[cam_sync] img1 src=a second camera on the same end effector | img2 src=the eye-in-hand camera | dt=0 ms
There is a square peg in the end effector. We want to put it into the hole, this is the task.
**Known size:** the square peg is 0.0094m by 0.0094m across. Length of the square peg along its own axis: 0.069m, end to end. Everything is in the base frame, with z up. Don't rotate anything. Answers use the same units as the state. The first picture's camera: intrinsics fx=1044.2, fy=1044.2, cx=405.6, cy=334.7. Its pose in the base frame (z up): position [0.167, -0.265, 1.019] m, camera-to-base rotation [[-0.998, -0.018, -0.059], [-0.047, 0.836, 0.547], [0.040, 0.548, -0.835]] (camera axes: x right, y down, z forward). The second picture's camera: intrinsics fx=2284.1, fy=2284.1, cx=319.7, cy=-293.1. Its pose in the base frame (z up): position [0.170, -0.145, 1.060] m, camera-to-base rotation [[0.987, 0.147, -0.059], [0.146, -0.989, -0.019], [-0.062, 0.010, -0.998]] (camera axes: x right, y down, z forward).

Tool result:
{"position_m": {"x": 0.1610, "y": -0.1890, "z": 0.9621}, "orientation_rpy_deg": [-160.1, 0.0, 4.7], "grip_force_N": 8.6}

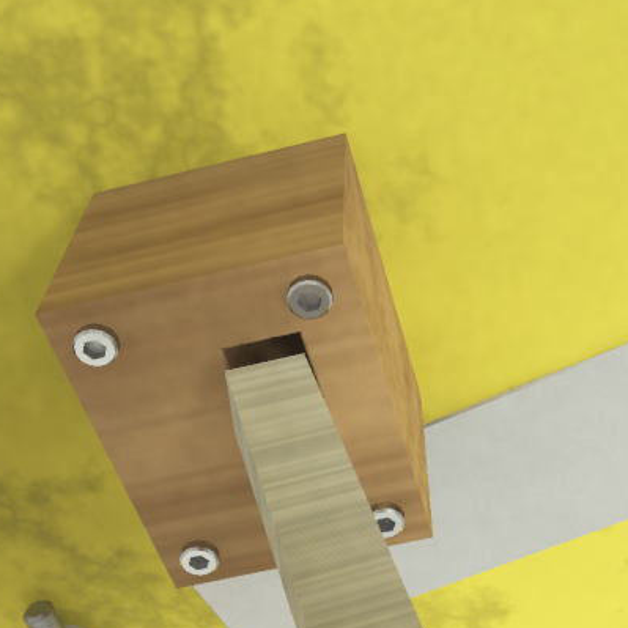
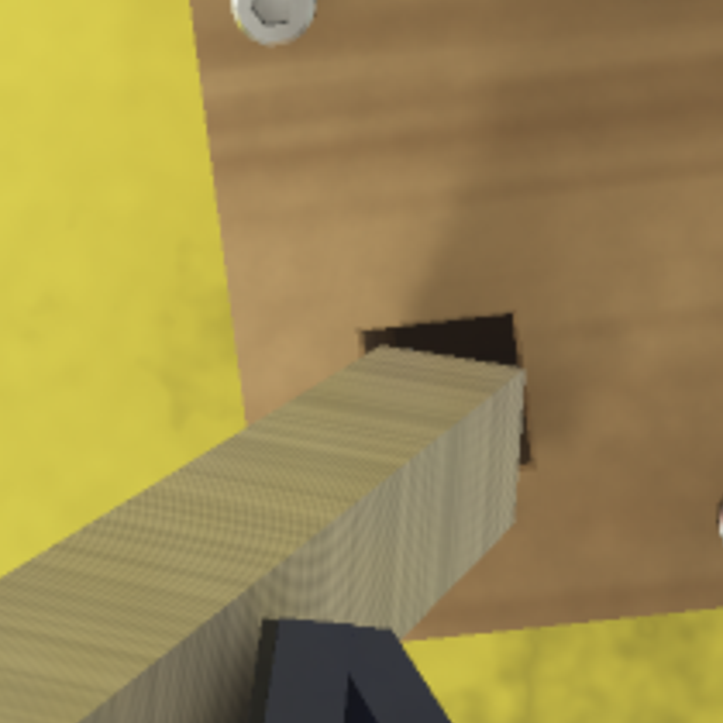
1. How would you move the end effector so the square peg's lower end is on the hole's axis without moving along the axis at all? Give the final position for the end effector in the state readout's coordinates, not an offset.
{"x": 0.1609, "y": -0.1884, "z": 0.9621}

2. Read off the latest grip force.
8.6 N
